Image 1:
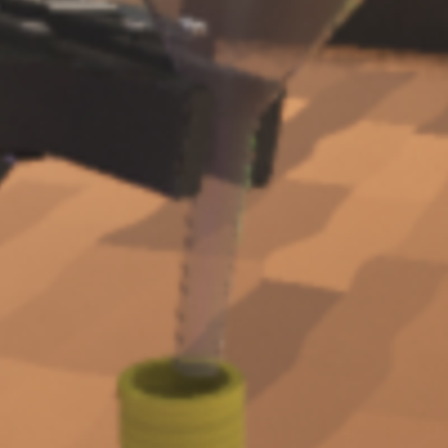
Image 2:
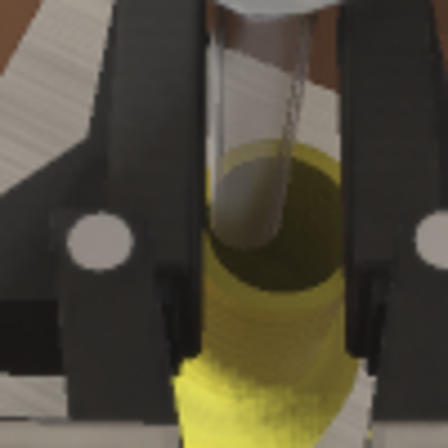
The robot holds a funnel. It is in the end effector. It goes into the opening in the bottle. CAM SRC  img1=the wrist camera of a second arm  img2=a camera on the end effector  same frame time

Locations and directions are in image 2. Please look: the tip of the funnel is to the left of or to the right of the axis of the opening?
left

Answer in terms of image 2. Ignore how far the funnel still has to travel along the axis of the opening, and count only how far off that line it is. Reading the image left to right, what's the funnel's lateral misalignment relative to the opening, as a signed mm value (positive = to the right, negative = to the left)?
-3.7 mm

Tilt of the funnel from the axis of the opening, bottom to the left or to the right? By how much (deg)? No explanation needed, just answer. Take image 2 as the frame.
right, 6.3°

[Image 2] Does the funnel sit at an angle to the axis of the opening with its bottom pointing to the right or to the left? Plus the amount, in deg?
right, 6.3°

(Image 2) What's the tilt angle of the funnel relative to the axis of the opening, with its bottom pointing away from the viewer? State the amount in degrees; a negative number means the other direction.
-5.0

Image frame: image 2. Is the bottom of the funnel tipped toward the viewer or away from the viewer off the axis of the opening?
toward
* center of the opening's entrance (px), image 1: (180, 378)
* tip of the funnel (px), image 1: (195, 367)
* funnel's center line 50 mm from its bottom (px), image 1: (234, 56)
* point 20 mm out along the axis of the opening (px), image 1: (176, 257)
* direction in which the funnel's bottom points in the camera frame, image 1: [-0.15, 0.91, 0.39]
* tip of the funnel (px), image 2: (244, 218)
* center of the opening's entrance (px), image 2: (280, 223)
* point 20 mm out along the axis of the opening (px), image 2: (310, 144)
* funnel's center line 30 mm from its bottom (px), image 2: (260, 56)
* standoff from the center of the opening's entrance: 0.6 mm
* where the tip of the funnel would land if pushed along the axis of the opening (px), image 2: (244, 220)
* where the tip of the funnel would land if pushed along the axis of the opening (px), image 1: (195, 371)
